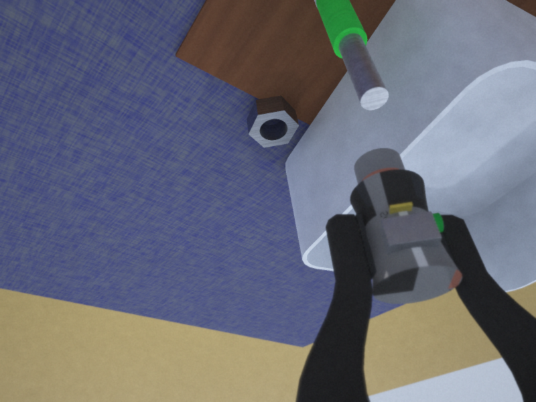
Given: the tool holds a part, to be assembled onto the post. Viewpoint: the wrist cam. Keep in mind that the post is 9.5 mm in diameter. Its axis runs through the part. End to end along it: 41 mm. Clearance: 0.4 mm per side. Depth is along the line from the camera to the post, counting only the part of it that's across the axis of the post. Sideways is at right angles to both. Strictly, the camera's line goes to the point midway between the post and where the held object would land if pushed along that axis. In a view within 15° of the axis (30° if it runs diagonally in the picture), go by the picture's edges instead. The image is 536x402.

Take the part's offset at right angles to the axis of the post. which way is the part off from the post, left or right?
left
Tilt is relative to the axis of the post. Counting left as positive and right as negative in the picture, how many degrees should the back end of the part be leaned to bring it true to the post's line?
-2°
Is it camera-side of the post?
No.
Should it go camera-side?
Yes.
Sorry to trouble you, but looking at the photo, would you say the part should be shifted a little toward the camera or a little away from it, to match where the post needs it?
toward
